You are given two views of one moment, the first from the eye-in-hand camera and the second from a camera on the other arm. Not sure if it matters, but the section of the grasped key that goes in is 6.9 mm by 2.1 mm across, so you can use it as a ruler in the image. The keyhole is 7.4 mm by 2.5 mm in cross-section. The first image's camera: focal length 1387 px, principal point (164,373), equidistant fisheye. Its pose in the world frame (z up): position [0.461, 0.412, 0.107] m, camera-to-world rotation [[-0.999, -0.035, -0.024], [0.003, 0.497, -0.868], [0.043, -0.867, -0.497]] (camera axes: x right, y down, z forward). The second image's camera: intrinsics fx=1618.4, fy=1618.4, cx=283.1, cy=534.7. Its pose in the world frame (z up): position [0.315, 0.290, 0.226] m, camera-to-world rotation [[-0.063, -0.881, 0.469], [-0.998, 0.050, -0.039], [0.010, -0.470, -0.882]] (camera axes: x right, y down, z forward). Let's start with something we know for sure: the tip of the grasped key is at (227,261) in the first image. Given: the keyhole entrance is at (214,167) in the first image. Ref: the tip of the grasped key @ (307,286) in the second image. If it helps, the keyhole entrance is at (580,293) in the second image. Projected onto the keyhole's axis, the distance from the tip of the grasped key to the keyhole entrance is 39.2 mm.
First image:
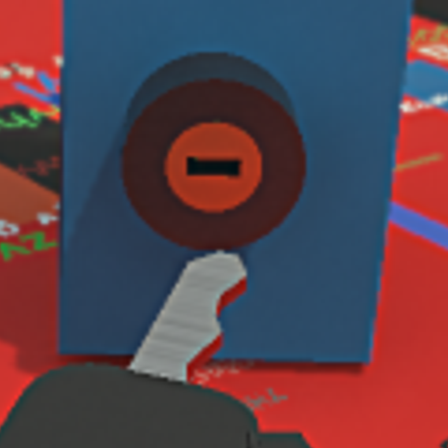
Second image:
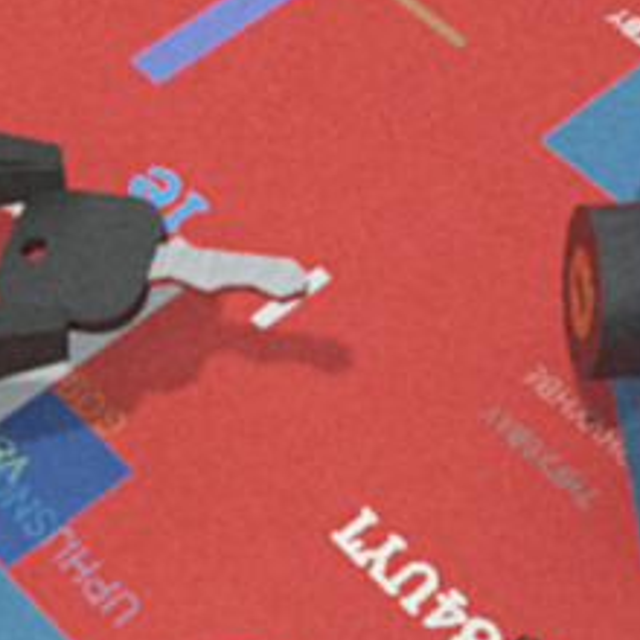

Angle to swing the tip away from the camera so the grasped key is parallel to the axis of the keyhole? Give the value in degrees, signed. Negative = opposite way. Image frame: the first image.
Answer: 7
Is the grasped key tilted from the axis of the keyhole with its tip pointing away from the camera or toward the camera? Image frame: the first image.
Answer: Toward
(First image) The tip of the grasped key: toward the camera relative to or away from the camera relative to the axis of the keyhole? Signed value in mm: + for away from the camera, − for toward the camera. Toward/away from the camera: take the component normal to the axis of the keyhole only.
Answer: -4.2
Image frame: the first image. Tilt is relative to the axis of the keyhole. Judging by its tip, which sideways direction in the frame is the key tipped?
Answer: Right
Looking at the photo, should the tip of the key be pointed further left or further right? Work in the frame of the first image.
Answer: It should be pointed further left.
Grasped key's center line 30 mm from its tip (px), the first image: (135,435)
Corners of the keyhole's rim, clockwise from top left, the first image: (187,157), (241,159), (240,176), (186,174)
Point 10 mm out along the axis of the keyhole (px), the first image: (216,195)
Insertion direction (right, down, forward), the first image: [0.00, -0.50, 0.87]
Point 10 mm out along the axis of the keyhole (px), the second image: (511,296)
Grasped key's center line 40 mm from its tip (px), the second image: (44,255)
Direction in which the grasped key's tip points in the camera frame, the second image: [0.95, 0.15, -0.26]
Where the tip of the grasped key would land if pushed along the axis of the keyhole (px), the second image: (585,274)
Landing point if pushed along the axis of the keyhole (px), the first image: (214,137)
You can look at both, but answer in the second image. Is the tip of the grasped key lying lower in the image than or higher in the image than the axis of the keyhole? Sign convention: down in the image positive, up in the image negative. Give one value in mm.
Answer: -2.6
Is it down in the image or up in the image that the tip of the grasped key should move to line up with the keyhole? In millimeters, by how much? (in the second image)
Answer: Down, 2.6 mm
